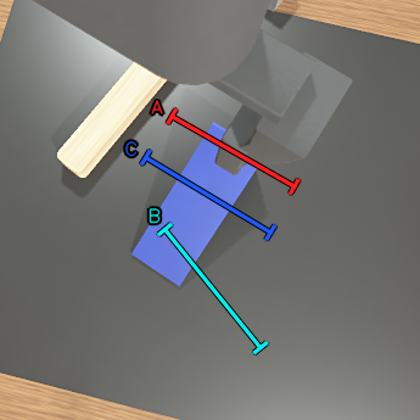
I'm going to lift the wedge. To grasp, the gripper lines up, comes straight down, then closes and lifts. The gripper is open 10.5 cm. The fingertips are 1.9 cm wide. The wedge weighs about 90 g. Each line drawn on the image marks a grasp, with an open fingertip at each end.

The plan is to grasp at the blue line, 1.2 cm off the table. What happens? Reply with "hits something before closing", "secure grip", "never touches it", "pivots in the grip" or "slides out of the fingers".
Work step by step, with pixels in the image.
Open fingertips: (145, 157) and (270, 232)
Way in: clear.
The fingers overlap it by 2.0 cm from their tips.
Width at the pads: 4.1 cm
Once gripped, the pads press on it head-on.
Weight: about 90 g
Center of mass: (207, 191), 0.1 cm horizontally from the middle of where it's gripped
The pads can hold that.
Answer: secure grip
